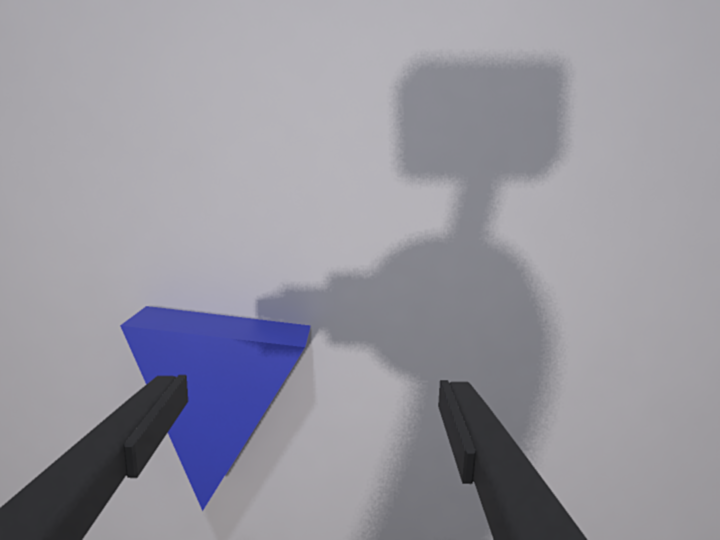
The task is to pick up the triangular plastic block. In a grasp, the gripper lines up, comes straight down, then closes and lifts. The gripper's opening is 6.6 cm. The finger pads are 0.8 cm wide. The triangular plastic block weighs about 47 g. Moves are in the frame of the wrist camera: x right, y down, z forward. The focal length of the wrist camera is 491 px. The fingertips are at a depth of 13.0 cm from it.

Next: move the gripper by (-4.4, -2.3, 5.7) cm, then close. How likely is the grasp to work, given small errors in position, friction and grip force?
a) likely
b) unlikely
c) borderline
b

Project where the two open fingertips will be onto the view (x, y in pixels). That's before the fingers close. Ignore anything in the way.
(123, 290) and (298, 294)

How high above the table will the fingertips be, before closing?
0.6 cm
